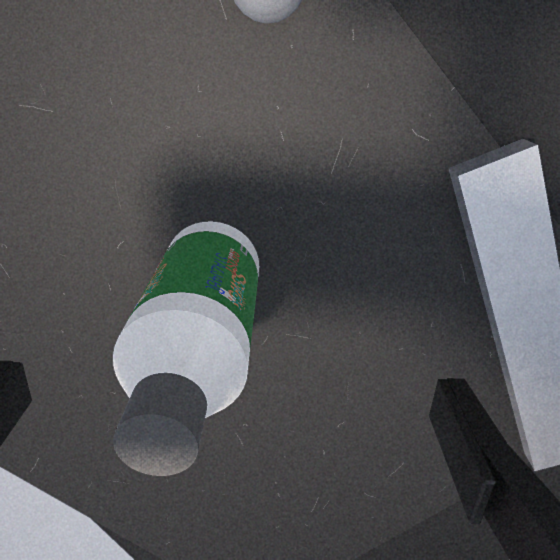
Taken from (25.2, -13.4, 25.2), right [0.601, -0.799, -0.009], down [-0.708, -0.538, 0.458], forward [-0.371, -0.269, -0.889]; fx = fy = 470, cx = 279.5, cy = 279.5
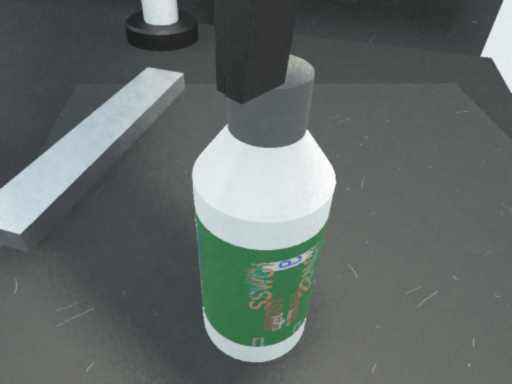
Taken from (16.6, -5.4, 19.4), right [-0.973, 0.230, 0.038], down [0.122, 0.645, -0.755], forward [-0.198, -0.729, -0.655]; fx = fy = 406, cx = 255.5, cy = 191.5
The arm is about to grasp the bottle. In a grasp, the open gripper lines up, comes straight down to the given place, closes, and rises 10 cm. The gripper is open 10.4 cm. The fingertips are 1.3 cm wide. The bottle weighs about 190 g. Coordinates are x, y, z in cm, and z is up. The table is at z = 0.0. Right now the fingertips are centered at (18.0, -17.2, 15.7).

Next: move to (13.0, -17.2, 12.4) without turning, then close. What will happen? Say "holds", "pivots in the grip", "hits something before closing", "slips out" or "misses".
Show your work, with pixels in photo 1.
Open fingertips: (17, 407) and (307, 419)
Their height above the table: 12.4 cm
Way in: clear.
The fingers overlap it by 1.5 cm from their tips.
Width at the pads: 2.7 cm
Once gripped, the pads press on it head-on.
Weight: about 190 g
Center of mass: (196, 317), 0.1 cm horizontally from the middle of where it's gripped
The pads can hold that.
Answer: holds

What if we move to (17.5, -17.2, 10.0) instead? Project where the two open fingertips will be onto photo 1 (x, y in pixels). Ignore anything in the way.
(98, 289) and (380, 300)

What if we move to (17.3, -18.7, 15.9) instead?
(69, 428) and (457, 442)
